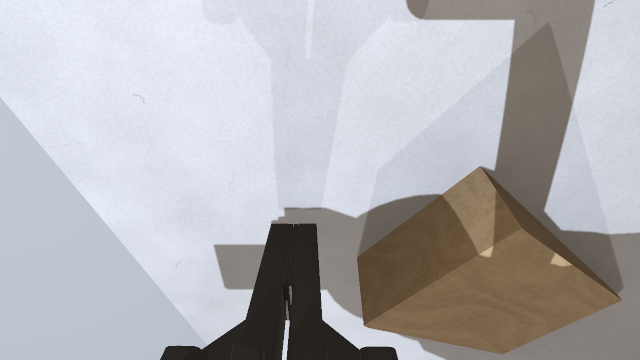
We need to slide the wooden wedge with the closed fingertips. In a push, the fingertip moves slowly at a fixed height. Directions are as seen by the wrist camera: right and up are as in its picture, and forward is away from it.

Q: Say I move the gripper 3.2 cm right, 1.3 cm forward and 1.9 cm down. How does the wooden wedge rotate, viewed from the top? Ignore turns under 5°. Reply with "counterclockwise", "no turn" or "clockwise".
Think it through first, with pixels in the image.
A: The push goes from [295, 241] to [384, 286].
In the image, it goes mostly right.
The center of mass is at [481, 282].
The push's line passes below the center of mass.
Pushing right, below the center of mass, turns it counterclockwise.
Answer: counterclockwise
